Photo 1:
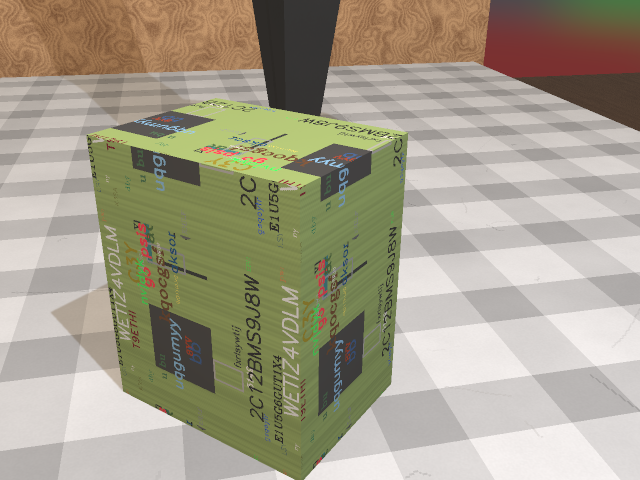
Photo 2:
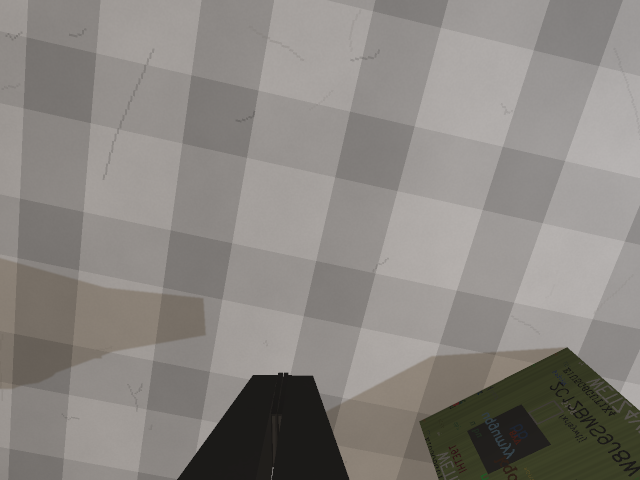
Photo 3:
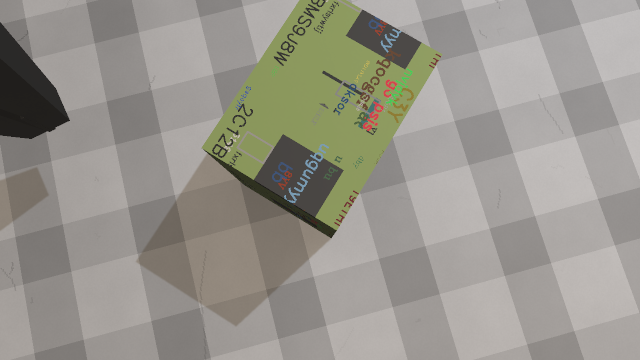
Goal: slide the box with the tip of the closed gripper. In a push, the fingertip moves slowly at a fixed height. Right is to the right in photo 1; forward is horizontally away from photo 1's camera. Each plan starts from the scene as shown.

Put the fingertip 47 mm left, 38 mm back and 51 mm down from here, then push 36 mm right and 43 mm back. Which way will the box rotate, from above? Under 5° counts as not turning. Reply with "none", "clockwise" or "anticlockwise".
clockwise

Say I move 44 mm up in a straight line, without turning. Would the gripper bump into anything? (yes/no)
no

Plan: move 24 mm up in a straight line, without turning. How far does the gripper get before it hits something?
All the way

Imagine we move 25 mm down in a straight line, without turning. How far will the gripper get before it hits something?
All the way
